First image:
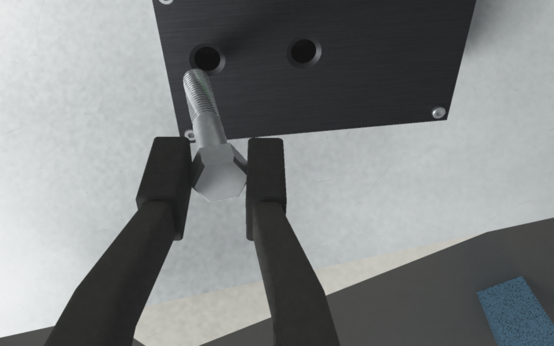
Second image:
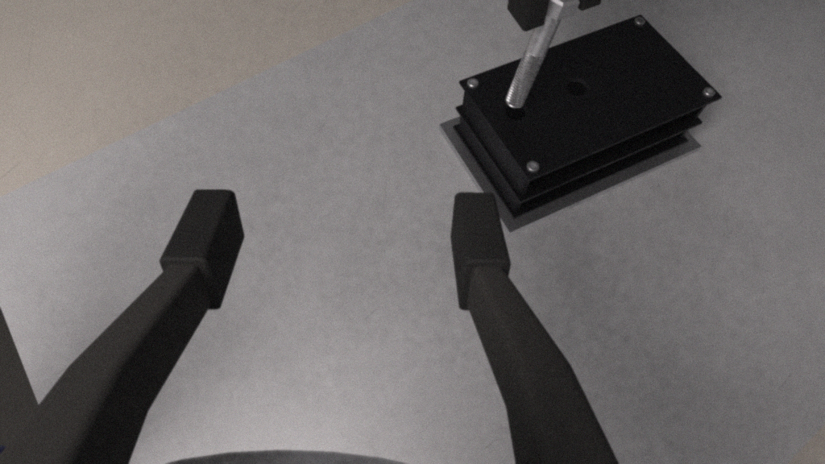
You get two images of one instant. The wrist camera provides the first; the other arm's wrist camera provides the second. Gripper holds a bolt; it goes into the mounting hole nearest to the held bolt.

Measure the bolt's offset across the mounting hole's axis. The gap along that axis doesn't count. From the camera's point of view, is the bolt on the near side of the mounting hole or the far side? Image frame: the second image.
The near side.

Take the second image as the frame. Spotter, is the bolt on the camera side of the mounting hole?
Yes

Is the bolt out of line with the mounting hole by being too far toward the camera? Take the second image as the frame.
Yes

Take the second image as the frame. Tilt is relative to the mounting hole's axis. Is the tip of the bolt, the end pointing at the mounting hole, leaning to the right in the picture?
No

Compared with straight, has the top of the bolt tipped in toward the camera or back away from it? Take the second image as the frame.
It has tipped 6 degrees back away from the camera.

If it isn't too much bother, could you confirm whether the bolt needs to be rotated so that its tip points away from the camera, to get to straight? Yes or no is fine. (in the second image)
Yes

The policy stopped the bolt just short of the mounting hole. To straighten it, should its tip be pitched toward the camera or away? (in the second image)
Its tip should be pitched away from the camera.

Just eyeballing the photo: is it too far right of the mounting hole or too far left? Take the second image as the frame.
It's too far left.
